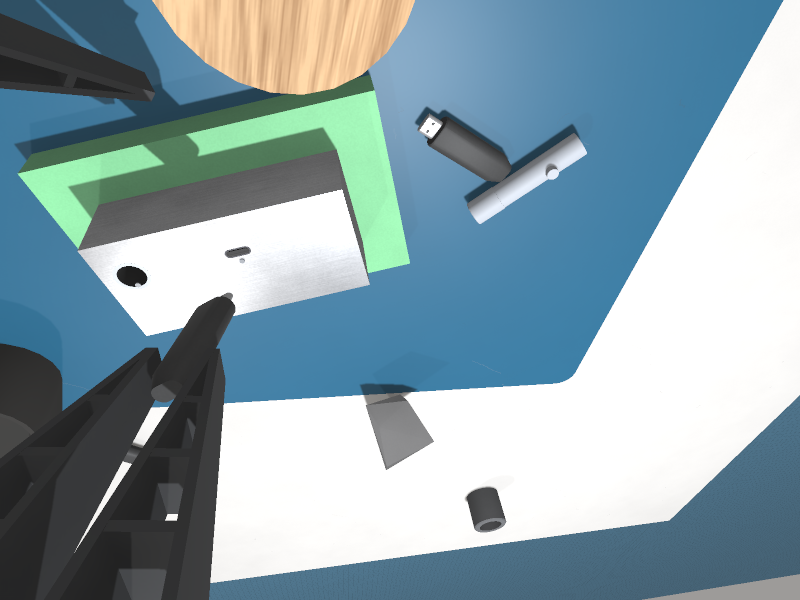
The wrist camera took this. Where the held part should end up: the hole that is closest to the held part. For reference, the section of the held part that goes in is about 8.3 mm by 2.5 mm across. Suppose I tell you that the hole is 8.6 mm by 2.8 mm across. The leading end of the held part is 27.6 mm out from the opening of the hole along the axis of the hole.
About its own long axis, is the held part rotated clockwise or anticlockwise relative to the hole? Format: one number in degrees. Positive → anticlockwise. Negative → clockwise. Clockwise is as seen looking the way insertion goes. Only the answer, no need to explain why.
+18
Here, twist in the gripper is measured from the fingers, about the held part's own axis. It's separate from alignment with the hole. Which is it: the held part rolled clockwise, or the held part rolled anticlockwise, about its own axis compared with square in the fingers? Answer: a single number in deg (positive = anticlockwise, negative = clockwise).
+30
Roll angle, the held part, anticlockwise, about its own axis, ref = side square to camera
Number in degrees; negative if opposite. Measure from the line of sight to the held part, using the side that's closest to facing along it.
-26
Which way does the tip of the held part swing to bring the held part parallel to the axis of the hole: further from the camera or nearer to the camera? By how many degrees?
Nearer, 12 degrees
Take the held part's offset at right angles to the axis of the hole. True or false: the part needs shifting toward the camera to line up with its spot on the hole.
False
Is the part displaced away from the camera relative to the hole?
No
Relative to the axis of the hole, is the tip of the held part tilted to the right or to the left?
Right
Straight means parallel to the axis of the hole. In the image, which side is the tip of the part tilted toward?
Right
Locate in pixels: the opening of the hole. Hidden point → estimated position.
[237, 252]
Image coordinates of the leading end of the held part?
[222, 299]
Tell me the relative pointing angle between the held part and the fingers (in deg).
0 degrees
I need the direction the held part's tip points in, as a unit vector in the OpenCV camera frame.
[-0.01, -0.50, 0.87]
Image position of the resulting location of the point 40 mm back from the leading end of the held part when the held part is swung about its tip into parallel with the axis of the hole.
[208, 402]
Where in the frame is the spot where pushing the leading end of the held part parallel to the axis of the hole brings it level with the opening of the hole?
[229, 246]
